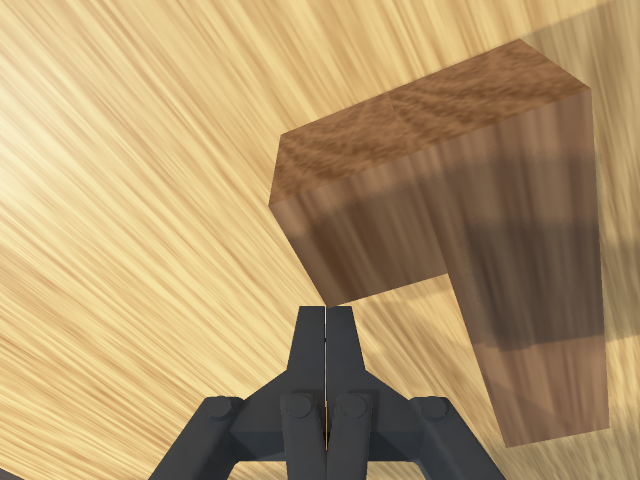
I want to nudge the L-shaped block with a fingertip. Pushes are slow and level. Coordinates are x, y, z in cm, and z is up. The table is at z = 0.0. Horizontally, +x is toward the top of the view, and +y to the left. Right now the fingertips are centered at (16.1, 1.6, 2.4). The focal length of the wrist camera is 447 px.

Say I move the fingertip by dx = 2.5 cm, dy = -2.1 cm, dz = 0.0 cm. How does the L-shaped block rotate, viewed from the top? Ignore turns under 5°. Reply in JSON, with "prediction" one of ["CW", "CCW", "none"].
{"prediction": "CW"}

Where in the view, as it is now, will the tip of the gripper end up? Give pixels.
(420, 241)

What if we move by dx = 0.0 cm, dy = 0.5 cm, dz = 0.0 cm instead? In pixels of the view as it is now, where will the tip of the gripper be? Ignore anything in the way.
(304, 321)

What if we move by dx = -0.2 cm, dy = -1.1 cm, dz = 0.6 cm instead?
(370, 345)
